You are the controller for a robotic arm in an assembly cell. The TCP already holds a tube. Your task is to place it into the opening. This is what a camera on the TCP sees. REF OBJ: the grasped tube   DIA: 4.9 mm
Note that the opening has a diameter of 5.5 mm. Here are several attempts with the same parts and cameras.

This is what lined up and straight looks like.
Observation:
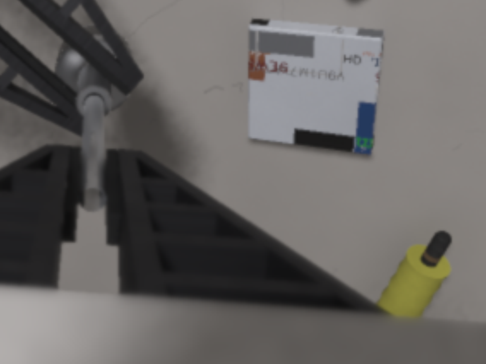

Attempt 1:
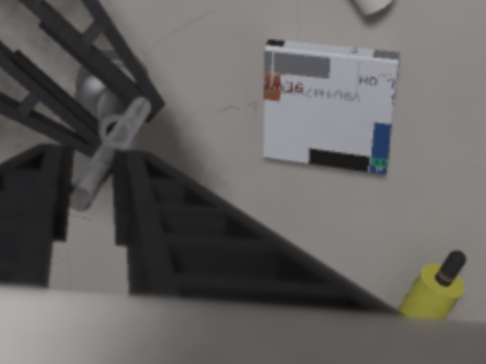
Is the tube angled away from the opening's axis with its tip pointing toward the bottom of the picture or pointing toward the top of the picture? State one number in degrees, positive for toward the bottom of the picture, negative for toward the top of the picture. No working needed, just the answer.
0.2
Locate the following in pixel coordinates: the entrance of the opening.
(116, 132)
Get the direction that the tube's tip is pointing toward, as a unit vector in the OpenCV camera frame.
[0.22, -0.25, 0.94]

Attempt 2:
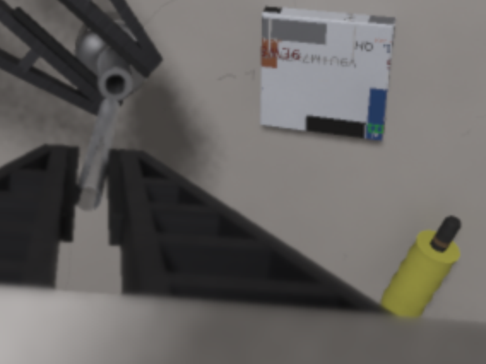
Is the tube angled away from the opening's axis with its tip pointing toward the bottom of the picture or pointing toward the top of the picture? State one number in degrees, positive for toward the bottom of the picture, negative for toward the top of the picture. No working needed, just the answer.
0.6
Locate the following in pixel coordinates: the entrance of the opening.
(115, 84)
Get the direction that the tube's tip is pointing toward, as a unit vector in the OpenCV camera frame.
[0.10, -0.25, 0.96]

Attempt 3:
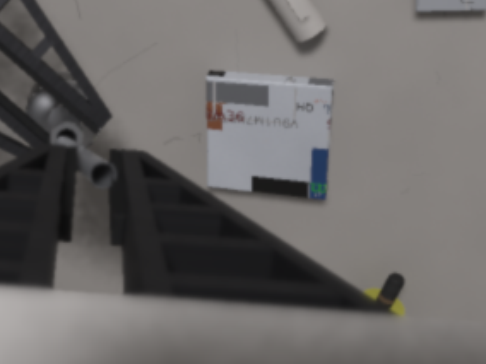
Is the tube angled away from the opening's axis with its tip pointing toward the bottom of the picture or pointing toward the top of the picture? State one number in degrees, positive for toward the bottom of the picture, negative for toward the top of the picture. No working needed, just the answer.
6.4
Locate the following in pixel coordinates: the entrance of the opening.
(66, 138)
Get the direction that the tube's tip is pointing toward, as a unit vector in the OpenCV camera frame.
[-0.09, -0.06, 0.99]

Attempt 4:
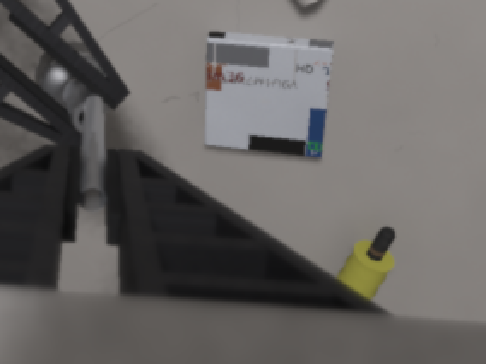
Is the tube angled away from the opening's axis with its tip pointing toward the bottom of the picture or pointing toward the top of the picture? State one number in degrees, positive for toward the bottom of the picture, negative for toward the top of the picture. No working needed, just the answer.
-0.3
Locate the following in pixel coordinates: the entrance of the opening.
(88, 118)
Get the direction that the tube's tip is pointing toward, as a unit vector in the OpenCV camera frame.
[0.04, -0.26, 0.97]

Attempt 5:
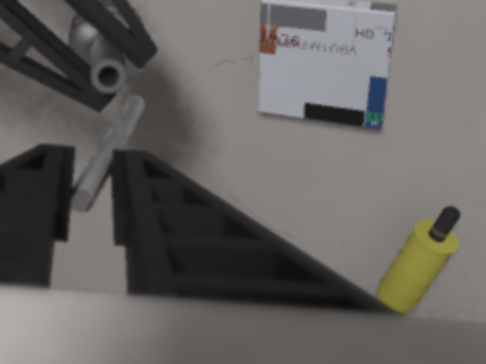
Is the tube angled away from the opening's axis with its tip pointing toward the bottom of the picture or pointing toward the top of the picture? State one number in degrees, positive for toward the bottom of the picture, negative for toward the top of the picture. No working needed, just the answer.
1.3
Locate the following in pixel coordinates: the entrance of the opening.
(108, 76)
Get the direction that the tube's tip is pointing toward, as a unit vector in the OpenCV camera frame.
[0.20, -0.26, 0.94]

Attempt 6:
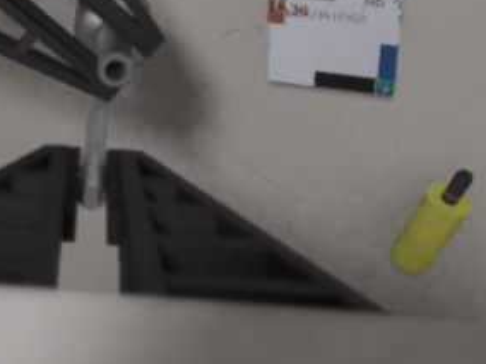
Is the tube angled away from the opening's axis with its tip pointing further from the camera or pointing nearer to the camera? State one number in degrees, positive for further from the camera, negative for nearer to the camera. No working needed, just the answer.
6.5
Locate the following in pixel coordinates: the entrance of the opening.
(115, 70)
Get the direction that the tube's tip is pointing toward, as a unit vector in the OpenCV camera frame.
[0.05, -0.24, 0.97]
